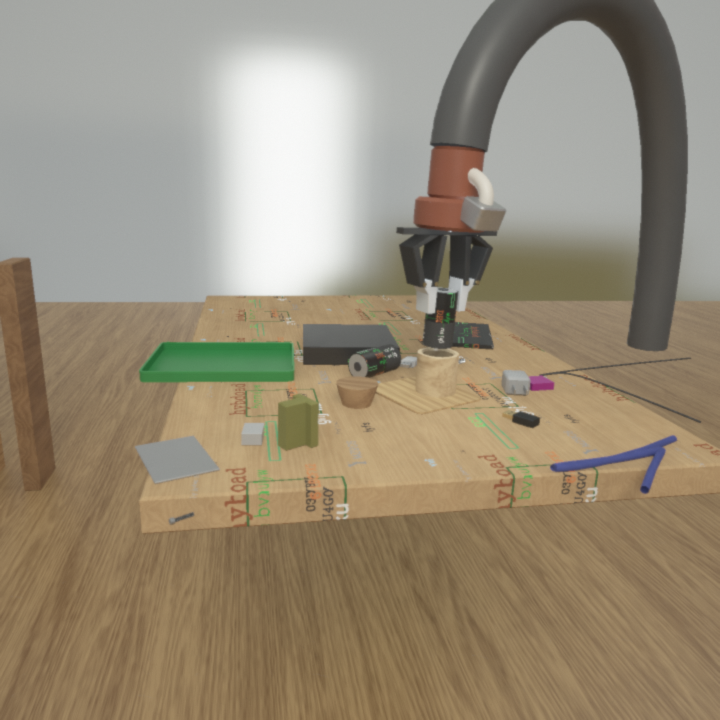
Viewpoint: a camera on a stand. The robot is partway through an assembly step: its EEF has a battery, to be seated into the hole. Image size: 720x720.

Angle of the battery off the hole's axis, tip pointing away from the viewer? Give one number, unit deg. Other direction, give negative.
0
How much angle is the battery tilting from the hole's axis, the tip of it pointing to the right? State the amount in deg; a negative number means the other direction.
-2
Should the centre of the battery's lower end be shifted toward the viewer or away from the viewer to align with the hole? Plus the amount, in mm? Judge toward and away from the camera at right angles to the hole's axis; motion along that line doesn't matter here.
Unclear from this view: probably between 8 mm toward and 10 mm away. I'd look again from closer, or from another side.
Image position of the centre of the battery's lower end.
[437, 345]
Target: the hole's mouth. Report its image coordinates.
[438, 352]
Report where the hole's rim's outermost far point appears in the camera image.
[438, 348]
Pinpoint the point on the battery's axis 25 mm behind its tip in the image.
[439, 322]
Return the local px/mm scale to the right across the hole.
0.9
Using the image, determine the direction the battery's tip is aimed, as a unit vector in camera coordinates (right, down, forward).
[-0.07, 0.96, 0.29]
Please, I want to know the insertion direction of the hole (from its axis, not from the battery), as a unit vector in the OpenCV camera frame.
[-0.03, 0.96, 0.28]
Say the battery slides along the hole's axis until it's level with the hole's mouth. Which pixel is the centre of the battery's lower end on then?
[436, 352]
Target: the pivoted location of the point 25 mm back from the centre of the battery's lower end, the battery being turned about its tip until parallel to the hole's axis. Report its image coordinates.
[438, 322]
